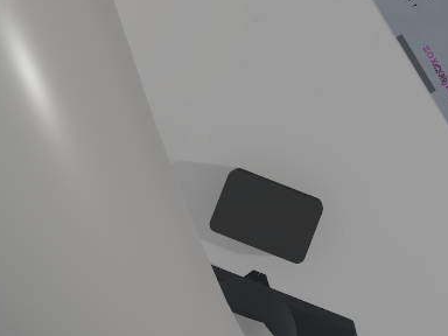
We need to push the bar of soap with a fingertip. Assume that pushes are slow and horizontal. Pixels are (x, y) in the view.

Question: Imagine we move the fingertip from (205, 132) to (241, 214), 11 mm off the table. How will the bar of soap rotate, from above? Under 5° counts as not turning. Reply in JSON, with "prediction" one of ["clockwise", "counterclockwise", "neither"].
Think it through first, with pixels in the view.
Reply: In the view, it goes mostly down.
The center of mass is at (267, 214).
The push's line passes left of the center of mass.
Pushing down, left of the center of mass, turns it counterclockwise.
Answer: {"prediction": "counterclockwise"}
